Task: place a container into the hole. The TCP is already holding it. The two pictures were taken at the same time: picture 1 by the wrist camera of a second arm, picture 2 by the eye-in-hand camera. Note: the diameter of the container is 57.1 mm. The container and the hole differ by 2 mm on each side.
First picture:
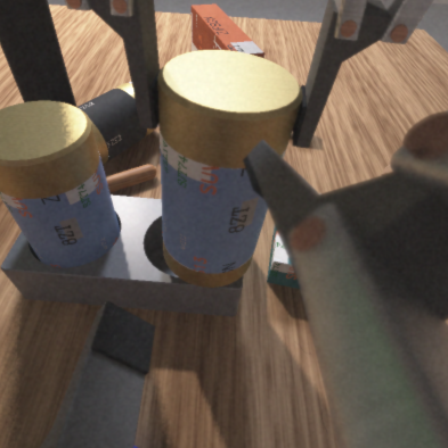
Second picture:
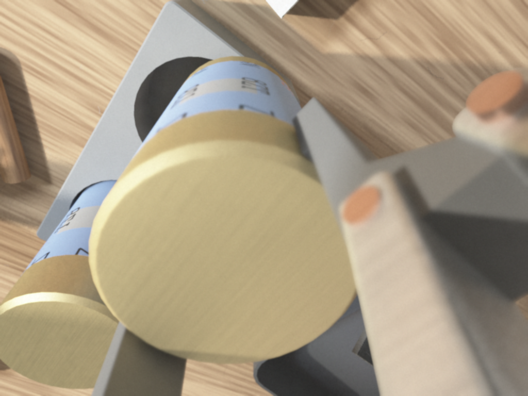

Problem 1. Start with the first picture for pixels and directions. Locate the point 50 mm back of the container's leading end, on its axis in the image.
(215, 193)

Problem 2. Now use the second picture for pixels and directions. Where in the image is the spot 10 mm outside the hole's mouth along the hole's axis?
(195, 129)

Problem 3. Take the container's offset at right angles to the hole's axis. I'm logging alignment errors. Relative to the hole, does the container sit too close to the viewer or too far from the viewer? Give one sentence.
It sits too close to the viewer.

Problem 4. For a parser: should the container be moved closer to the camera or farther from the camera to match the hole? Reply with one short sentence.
It should be moved farther from the camera.

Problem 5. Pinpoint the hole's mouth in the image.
(197, 122)

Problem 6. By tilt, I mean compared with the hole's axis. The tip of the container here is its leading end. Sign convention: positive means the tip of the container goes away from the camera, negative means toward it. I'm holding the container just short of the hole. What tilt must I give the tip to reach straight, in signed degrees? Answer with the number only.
-3.2

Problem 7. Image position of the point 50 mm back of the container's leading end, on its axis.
(235, 160)

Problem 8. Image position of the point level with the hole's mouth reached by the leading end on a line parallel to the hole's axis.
(237, 114)

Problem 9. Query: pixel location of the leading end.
(236, 119)

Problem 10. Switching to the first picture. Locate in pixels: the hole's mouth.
(188, 240)

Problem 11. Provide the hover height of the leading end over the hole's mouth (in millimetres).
7 mm

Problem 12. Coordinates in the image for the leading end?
(207, 250)

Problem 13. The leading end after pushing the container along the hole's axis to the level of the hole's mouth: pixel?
(207, 257)

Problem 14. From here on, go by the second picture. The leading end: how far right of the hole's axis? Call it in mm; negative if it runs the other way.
18

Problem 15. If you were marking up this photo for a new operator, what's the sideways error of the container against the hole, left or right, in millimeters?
Right, 18 mm

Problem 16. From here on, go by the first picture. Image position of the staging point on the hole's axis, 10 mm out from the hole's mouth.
(188, 230)

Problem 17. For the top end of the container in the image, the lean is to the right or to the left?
right

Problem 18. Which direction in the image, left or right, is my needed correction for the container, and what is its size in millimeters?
Left, 13 mm

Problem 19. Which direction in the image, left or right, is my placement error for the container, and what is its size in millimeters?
Right, 13 mm
